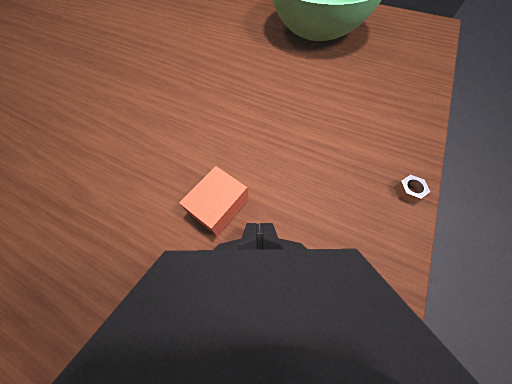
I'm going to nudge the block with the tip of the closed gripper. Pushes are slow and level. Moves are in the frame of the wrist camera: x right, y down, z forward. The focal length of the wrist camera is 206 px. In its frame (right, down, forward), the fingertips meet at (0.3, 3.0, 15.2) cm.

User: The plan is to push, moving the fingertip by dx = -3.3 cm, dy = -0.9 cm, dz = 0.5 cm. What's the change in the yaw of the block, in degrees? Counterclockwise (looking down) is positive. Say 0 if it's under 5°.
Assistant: -32

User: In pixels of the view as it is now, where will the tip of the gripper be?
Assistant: (216, 220)

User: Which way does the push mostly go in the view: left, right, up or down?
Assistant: left

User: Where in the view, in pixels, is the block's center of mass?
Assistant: (216, 200)
